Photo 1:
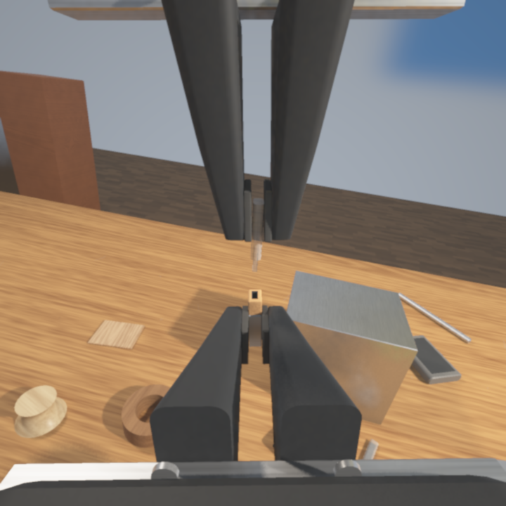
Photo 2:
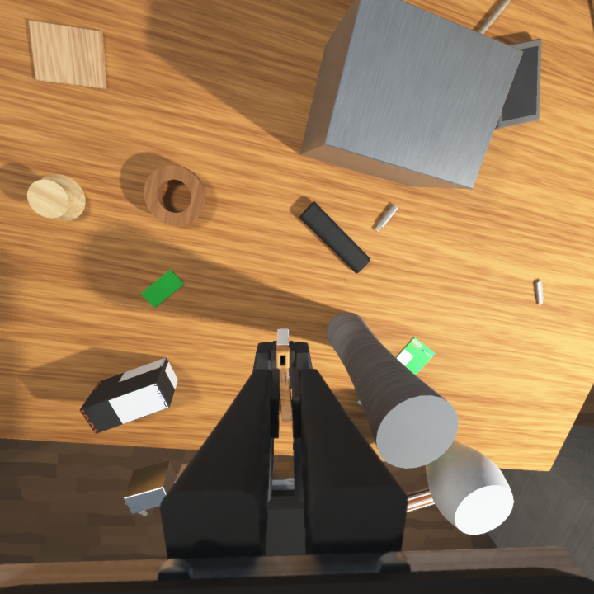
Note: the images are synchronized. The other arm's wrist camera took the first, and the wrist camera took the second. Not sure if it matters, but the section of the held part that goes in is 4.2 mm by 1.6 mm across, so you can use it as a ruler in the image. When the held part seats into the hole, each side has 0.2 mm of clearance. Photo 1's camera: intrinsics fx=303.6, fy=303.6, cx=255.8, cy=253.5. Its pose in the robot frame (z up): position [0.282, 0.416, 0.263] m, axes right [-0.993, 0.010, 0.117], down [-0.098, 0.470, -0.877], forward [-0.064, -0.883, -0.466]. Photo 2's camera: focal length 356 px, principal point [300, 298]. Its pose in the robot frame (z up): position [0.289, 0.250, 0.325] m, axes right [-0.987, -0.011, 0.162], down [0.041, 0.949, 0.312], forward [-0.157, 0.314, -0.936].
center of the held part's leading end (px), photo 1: [254, 269]
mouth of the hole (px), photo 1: [254, 294]
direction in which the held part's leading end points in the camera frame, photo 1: [-0.05, 0.87, 0.50]
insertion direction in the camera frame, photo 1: [0.00, 0.88, 0.48]
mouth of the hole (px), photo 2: [282, 360]
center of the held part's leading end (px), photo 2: [282, 369]
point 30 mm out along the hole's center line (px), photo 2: [282, 404]
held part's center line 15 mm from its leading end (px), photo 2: [285, 392]
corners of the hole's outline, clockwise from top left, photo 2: [280, 355], [285, 355], [285, 365], [280, 365]
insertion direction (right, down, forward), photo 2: [-0.04, -0.32, 0.95]
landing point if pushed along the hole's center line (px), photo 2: [282, 356]
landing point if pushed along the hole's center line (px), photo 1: [255, 291]
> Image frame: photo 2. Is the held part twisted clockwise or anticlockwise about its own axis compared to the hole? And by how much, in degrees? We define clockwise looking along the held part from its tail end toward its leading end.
0 deg
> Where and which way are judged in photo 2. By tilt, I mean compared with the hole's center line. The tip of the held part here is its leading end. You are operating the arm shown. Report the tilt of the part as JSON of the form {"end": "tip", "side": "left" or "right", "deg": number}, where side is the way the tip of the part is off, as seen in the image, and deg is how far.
{"end": "tip", "side": "left", "deg": 3}
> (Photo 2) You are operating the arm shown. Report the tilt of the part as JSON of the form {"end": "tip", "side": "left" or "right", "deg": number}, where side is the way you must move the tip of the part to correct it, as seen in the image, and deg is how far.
{"end": "tip", "side": "right", "deg": 3}
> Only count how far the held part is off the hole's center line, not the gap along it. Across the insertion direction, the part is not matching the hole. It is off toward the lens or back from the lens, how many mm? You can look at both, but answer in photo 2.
Toward the lens, 2 mm.
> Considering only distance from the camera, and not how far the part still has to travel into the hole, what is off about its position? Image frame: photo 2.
It is too close to the camera
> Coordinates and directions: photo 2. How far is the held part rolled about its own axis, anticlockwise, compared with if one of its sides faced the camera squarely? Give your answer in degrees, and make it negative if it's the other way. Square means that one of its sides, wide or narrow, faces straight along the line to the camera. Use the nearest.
-5
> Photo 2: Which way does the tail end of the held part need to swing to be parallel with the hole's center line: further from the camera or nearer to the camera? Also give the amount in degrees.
1 deg nearer
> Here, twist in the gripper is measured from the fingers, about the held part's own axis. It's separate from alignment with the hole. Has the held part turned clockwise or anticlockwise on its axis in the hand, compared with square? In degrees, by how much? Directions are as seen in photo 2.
0 deg
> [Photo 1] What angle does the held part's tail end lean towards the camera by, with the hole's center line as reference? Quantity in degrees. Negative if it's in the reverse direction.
+1
